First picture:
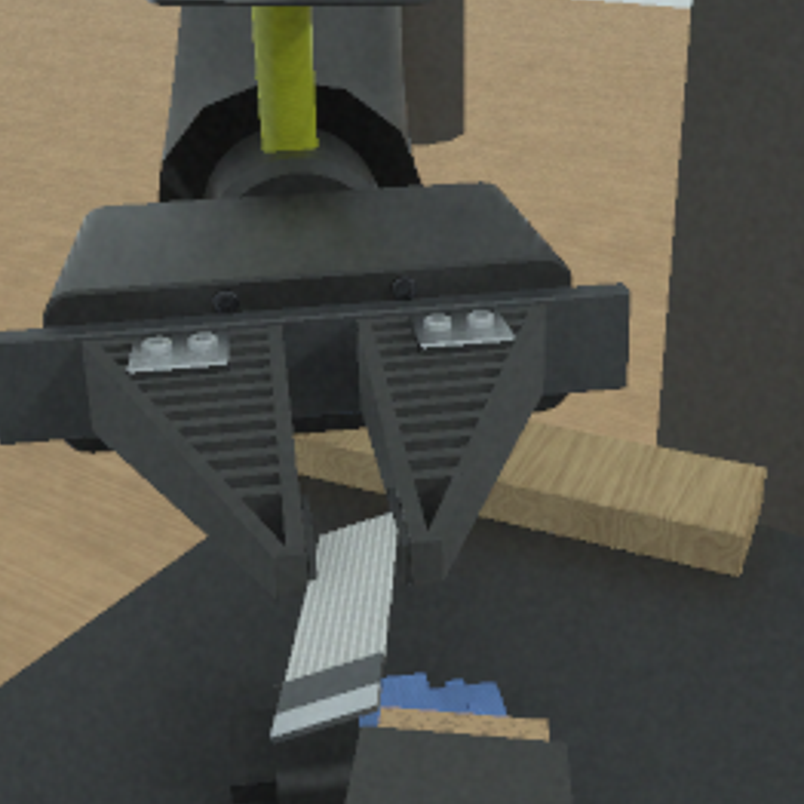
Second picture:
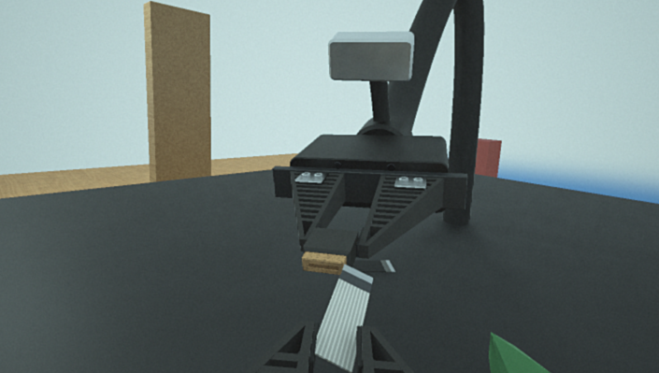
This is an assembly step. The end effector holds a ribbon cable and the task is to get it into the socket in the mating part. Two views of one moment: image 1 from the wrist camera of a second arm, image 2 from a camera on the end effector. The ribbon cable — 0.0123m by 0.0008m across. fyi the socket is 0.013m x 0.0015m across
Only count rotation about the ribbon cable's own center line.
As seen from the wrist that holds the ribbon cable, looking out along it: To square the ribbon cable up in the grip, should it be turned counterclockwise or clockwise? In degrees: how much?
Counterclockwise, 18.5°
